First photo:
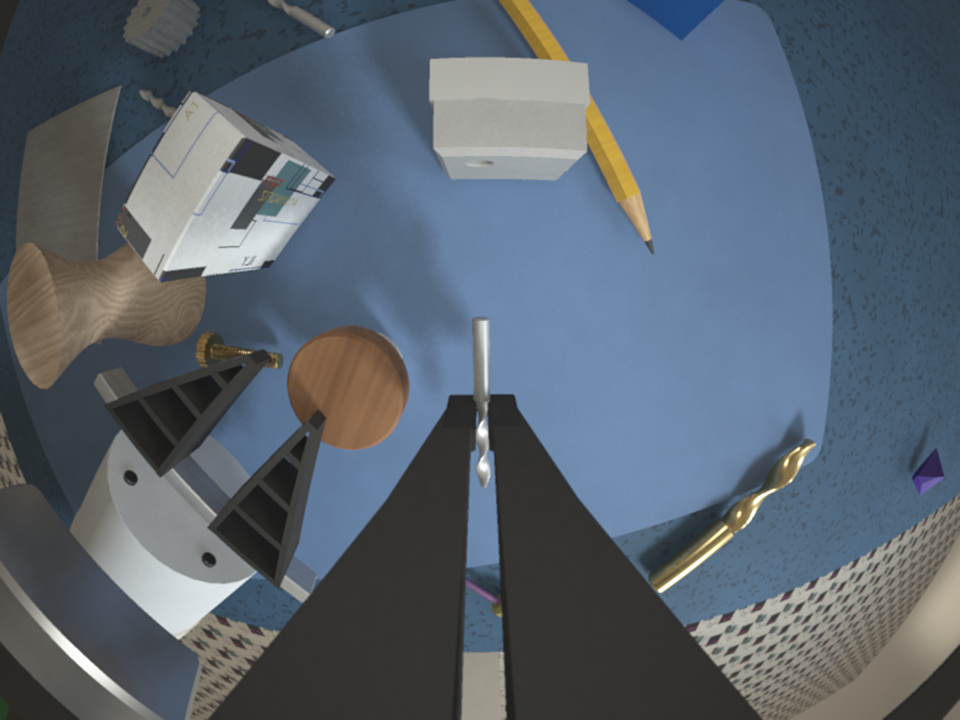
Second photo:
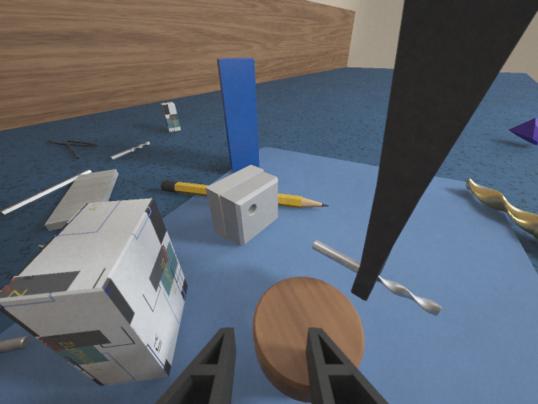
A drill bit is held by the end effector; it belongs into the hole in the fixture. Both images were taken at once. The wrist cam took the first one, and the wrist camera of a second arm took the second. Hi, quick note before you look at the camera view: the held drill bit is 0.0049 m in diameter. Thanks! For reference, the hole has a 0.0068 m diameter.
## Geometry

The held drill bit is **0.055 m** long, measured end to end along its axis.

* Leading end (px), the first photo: (480, 317)
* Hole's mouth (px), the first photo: (479, 163)
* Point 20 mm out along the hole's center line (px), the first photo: (480, 235)
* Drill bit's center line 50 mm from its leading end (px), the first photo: (482, 471)
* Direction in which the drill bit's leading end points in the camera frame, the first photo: [-0.01, -0.96, -0.28]
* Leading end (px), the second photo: (313, 244)
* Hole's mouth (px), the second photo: (252, 209)
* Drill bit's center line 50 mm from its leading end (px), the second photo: (424, 303)
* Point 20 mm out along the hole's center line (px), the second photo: (278, 223)
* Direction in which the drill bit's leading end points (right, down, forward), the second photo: [-0.77, -0.37, 0.52]
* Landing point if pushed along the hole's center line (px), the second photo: (252, 211)
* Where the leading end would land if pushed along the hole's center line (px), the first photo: (479, 164)
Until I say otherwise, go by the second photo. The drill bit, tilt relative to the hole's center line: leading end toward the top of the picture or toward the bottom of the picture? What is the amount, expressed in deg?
0 deg
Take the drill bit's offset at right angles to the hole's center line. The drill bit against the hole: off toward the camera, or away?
away
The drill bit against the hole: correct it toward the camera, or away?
toward the camera
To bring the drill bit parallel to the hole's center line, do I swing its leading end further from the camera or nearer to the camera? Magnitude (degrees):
Further, 1 deg
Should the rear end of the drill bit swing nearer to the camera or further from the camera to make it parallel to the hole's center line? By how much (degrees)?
Nearer, 1 deg
